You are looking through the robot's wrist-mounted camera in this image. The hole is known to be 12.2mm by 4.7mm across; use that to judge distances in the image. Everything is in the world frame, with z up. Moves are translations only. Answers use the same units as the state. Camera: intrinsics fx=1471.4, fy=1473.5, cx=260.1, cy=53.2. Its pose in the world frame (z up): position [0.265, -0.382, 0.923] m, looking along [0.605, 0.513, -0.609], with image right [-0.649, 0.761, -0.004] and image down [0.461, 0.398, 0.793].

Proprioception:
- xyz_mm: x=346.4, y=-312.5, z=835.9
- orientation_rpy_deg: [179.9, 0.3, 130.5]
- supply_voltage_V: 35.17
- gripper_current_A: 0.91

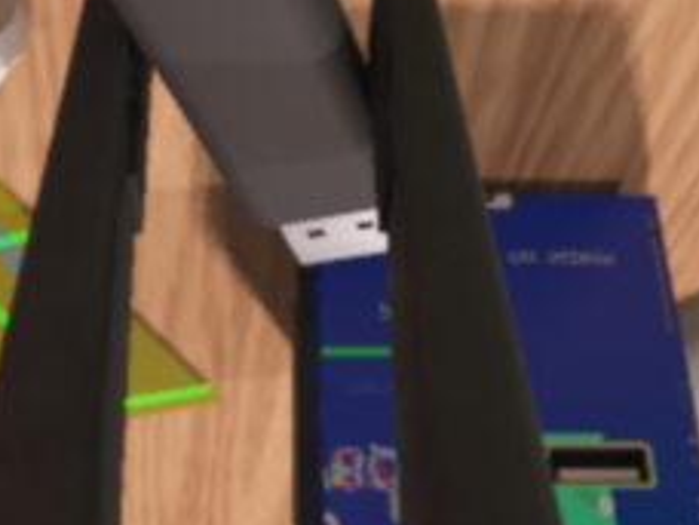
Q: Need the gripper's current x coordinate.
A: 346.4

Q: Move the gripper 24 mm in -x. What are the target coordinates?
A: x=322.4, y=-312.5, z=835.9

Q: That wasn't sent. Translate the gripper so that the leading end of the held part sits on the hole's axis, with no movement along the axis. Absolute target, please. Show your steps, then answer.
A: Now at x=346.4, y=-312.5, z=835.9
Move by x=-20.6, y=24.1, z=10.3
x: 346.4 - 20.6 = 325.8
y: -312.5 + 24.1 = -288.4
z: 835.9 + 10.3 = 846.2
Answer: x=325.8, y=-288.4, z=846.2
